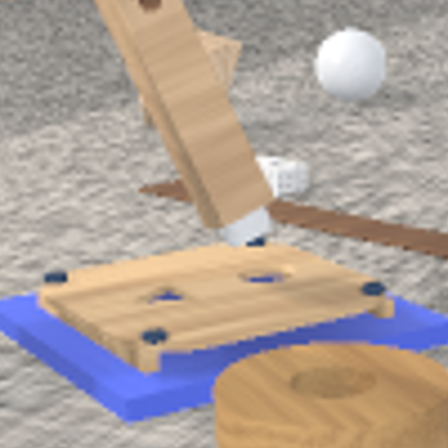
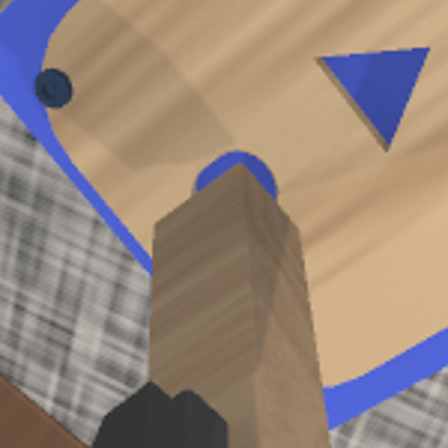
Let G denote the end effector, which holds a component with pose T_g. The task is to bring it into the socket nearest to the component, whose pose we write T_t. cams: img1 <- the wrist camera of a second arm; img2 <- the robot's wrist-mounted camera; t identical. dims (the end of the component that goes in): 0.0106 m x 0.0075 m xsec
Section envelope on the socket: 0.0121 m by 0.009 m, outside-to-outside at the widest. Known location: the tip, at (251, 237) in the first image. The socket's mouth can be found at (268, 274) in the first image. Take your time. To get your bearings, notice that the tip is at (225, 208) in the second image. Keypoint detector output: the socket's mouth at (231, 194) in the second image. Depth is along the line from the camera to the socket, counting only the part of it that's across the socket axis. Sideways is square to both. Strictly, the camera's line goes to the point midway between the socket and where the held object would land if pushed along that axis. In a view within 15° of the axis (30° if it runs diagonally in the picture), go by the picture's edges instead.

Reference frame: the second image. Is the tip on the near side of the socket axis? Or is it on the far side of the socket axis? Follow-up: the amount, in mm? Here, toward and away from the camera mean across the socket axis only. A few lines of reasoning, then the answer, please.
The second image: tip at (225, 208), socket at (231, 194)
The first image: tip at (251, 237), socket at (268, 274)
Let g be the gap along the axis, d the offset away from the second image's camera, and s the offset to the right in the second image
s ≈ 0.7 mm
In the second image it looks 1.7 mm out along the axis: 0.55 g + 0.84 d = 1.7
In the first image it looks 7.6 mm out along the axis: 0.96 g + 0.17 d + 0.22 s = 7.6
Solving: g = 8.4 mm, d = -3.5 mm
So: 3.5 mm to the near side
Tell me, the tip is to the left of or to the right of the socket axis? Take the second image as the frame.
Right
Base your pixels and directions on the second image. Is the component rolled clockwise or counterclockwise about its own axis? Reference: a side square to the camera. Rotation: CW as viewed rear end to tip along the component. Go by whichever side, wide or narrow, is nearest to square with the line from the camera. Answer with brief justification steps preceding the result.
Across its tip, its midline runs from (196, 229) to (255, 186)
Square to the camera, that would run from (187, 210) to (263, 206)
So it's rolled about 35° counterclockwise
So: Counterclockwise
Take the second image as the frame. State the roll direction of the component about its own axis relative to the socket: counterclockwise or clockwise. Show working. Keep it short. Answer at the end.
Across its tip, its midline runs from (196, 229) to (255, 186)
Matched to the socket, that would run from (198, 231) to (253, 184)
So it's rolled about 5° clockwise
So: Clockwise
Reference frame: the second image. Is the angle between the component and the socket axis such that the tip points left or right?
Left
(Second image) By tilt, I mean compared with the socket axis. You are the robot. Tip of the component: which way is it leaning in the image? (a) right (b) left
b
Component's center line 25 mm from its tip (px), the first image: (198, 127)
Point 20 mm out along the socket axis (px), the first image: (264, 180)
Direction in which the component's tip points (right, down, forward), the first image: [0.42, 0.89, 0.19]
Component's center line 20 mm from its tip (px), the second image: (230, 294)
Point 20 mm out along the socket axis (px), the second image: (164, 265)
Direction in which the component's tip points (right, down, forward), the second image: [-0.02, -0.57, 0.82]
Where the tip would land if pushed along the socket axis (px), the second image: (252, 180)
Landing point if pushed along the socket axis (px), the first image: (253, 277)
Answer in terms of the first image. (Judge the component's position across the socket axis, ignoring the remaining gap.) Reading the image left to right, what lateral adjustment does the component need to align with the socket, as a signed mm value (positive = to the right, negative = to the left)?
+3.1 mm
